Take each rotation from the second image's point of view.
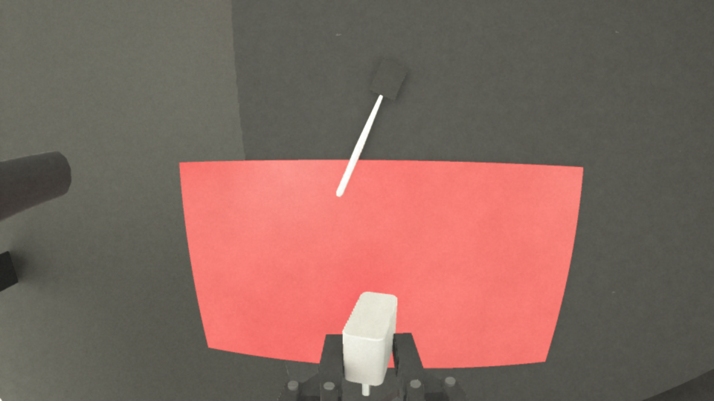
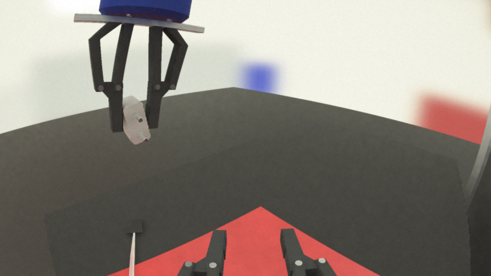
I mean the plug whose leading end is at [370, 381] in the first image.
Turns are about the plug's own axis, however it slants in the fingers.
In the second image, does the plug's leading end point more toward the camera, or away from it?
toward
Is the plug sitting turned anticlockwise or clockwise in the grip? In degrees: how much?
anticlockwise, 16°
